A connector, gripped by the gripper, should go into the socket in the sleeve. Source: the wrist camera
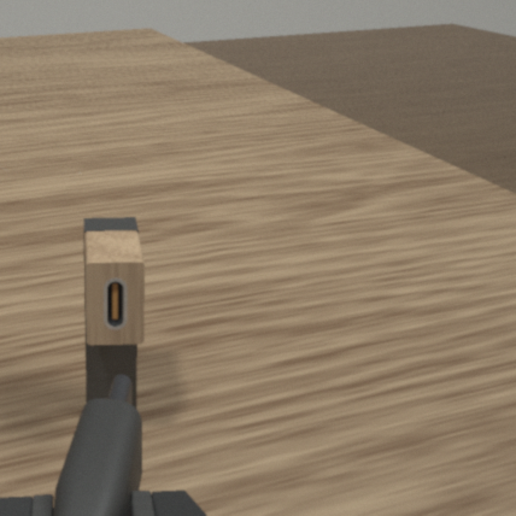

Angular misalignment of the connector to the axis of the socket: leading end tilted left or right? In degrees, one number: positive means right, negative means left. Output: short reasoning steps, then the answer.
Leading end at x=123, y=401
10 mm back along its center line: x=108, y=457
If it were straight, that would be at x=129, y=461
The difference has a component of 20.8 px left
At about 8.48 px/mm, that's 20.8 / 8.48 = 2.5 mm
Its rear end leans asin(2.5 / 10) = 14° that way, so its leading end points right
=> 14
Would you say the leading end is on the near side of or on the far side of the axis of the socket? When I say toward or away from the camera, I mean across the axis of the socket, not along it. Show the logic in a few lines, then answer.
Leading end at x=123, y=401, socket at x=115, y=304
Gap along the axis ≈ 23.5 mm
Pushed straight in, it lands at x=112, y=300
Its miss has a component of 4.0 px to the near side
Scale that way ≈ 5.33 px/mm
Offset = 4.0 / 5.33 = 0.8 mm
=> near side
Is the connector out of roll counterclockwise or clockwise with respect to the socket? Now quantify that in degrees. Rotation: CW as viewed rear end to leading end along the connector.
1 degree counterclockwise
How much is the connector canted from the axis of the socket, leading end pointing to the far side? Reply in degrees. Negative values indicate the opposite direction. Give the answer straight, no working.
3
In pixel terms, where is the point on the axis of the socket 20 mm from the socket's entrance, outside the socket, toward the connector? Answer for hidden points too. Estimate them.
x=125, y=387
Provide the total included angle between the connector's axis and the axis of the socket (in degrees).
15
